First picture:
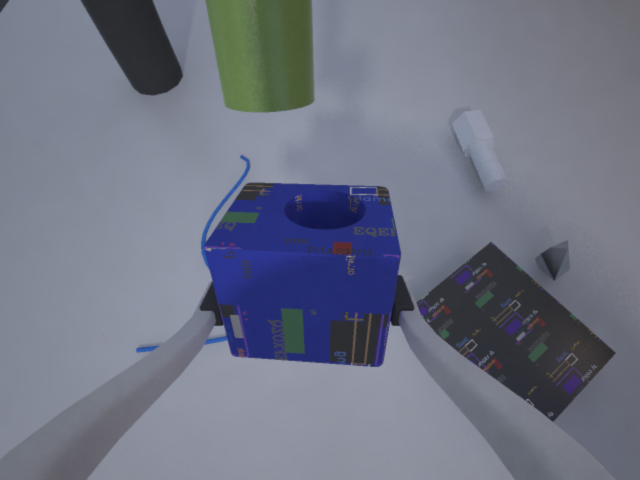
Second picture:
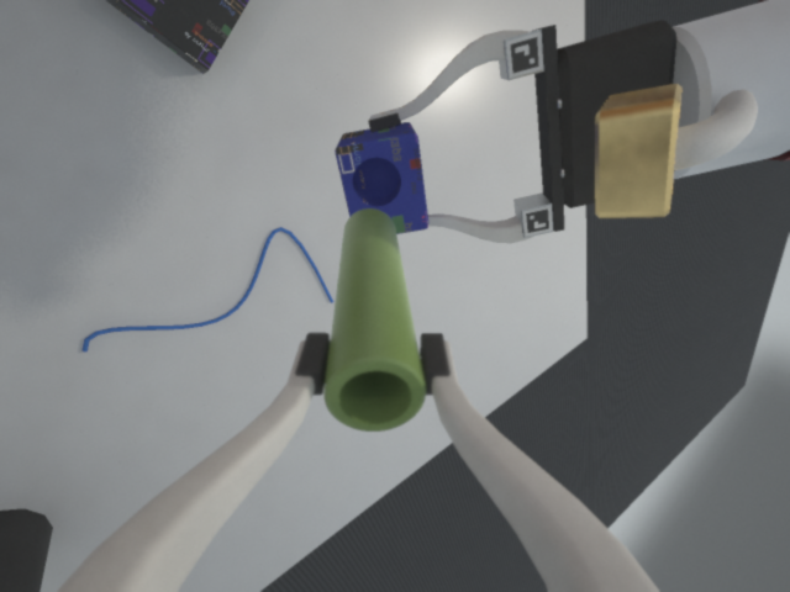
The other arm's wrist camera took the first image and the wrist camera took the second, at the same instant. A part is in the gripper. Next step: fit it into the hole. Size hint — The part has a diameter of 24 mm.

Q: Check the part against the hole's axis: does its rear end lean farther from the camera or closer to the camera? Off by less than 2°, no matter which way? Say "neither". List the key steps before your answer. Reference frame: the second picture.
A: If it were straight, the part would be seen about 21° from end-on
It's seen about 22° from end-on
Its rear end leans 22 - 21 = 1° farther from the camera, so its tip points closer to the camera
Answer: neither

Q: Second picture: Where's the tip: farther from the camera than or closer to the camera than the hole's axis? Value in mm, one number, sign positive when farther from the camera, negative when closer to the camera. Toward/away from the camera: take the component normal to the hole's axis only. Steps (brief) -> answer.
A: The second picture: tip at (370, 233), hole at (376, 182)
The first picture: tip at (270, 100), hole at (325, 208)
Let g be the gap along the axis, d the offset away from the second picture's camera, and s the offset to the right in the second picture
s ≈ -2.7 mm
In the second picture it looks 22.7 mm out along the axis: 0.25 g + 0.97 d + 0.03 s = 22.7
In the first picture it looks 28.6 mm out along the axis: 0.88 g + 0.14 d - 0.45 s = 28.6
Solving: g = 28.6 mm, d = 16.1 mm
Answer: 16.1

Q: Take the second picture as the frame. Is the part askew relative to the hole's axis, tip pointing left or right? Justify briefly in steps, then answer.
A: Tip at (370, 233)
50 mm back along its center line: (371, 287)
If it were straight, that would be at (367, 286)
The difference has a component of 4.0 px right
At about 2.86 px/mm, that's 4.0 / 2.86 = 1.4 mm
Its rear end leans asin(1.4 / 50) = 2° that way, so its tip points left
Answer: Left

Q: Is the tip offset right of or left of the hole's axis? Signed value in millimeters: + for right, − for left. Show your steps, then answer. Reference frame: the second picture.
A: Tip at (370, 233), hole at (376, 182)
Gap along the axis ≈ 28.6 mm
Pushed straight in, it lands at (370, 213)
Its miss has a component of 5.2 px left
Scale that way ≈ 1.97 px/mm
Offset = 5.2 / 1.97 = 2.6 mm
Answer: -2.6
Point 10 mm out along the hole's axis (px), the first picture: (325, 176)
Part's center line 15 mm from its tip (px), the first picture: (263, 34)
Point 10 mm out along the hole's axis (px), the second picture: (376, 188)
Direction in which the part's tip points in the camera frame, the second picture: [-0.07, -0.51, 0.86]
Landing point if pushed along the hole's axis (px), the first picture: (278, 197)

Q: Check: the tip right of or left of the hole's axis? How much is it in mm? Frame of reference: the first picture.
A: 14.1 mm left

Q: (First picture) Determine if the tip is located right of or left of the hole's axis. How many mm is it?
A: 14.1 mm left
